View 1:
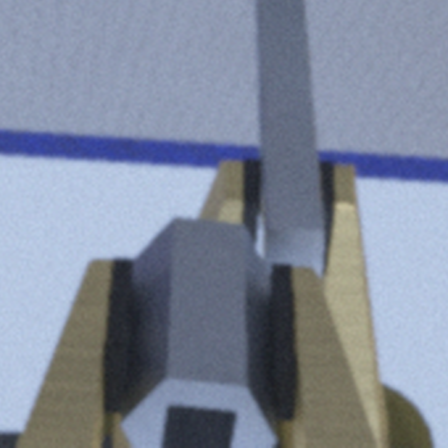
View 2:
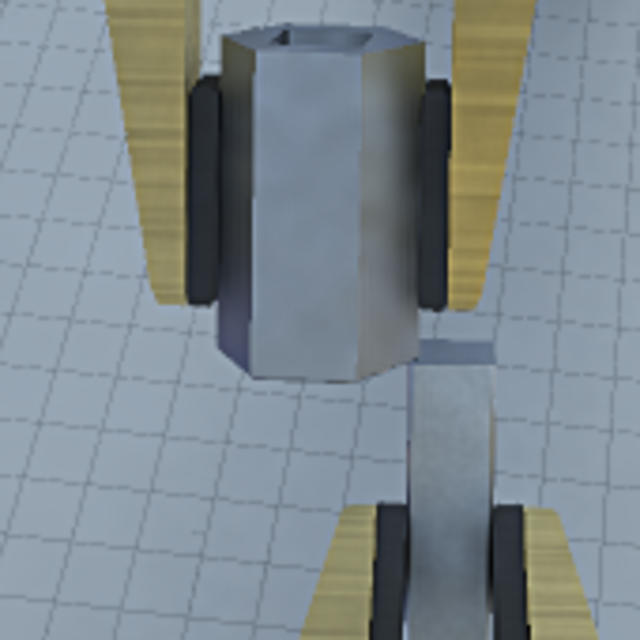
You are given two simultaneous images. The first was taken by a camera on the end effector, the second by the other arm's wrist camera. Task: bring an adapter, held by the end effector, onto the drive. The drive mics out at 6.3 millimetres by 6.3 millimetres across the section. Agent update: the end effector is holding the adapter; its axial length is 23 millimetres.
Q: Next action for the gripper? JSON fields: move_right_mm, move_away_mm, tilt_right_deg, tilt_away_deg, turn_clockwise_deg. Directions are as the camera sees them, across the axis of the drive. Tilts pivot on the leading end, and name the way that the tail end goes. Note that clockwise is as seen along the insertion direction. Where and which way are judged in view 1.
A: {"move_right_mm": 10.0, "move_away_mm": -1.4, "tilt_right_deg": 0, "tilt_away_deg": 0, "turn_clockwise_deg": -5}
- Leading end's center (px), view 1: (201, 264)
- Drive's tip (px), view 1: (293, 252)
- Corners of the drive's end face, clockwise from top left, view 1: (265, 228), (325, 230), (321, 276), (262, 274)
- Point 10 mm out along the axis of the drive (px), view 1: (297, 319)
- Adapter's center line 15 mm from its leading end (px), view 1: (199, 368)
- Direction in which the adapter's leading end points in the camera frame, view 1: [0.03, -0.43, 0.90]
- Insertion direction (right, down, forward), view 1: [0.03, -0.43, 0.90]
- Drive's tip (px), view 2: (452, 352)
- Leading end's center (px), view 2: (317, 356)
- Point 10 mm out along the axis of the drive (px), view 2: (455, 217)
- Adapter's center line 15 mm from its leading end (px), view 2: (320, 151)
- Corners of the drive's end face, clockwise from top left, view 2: (410, 339), (494, 340), (496, 366), (408, 364)
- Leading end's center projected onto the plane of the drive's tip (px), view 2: (317, 358)
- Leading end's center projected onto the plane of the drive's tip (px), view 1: (201, 264)
